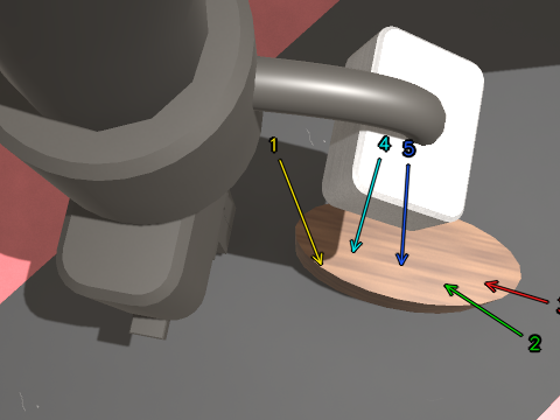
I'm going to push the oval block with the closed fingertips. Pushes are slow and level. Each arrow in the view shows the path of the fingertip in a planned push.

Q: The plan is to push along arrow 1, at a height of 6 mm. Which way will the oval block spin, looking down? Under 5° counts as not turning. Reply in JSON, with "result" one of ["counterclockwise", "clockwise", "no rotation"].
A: {"result": "counterclockwise"}
